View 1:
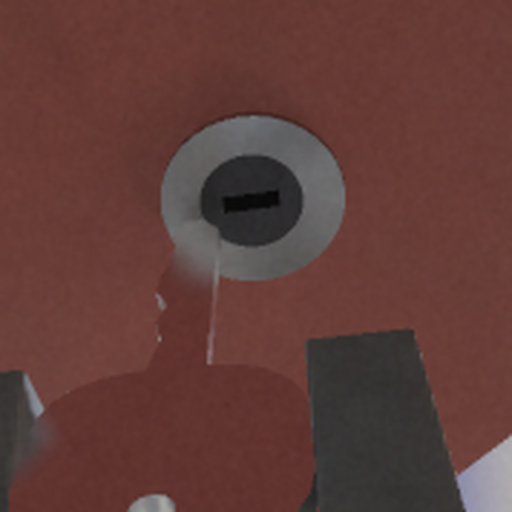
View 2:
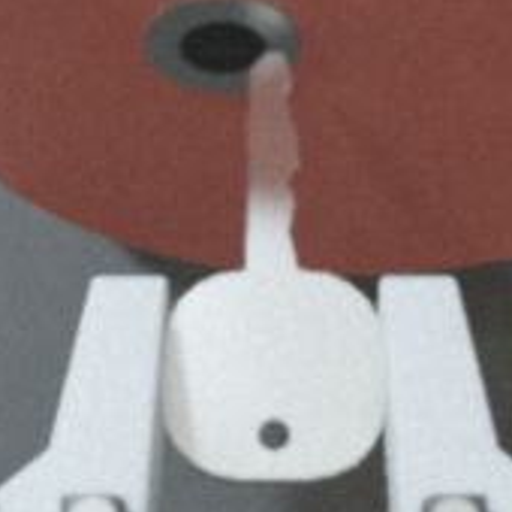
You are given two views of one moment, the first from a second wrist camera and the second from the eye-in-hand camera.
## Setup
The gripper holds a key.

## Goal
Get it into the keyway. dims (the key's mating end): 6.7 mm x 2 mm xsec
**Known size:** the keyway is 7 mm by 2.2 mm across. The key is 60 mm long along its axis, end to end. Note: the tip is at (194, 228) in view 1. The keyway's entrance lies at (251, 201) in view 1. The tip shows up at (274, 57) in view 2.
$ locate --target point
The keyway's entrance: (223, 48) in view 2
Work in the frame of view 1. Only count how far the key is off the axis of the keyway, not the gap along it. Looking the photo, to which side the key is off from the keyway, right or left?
Left
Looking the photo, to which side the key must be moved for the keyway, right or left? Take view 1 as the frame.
Right
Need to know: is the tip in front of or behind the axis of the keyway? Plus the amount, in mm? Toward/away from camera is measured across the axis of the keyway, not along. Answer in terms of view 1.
Behind, 3.0 mm
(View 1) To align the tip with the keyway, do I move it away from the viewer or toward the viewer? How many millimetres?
Toward, 3.0 mm
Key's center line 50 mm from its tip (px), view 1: (160, 486)
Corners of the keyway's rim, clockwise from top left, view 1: (221, 197), (278, 189), (280, 206), (224, 213)
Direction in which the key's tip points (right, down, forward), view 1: [0.21, -0.48, 0.85]
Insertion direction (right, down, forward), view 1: [0.21, -0.48, 0.85]
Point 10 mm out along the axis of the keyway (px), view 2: (221, 106)
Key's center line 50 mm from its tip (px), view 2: (274, 399)
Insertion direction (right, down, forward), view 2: [0.00, -0.91, 0.41]
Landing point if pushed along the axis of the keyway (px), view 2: (274, 42)
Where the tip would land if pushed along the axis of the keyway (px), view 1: (195, 219)
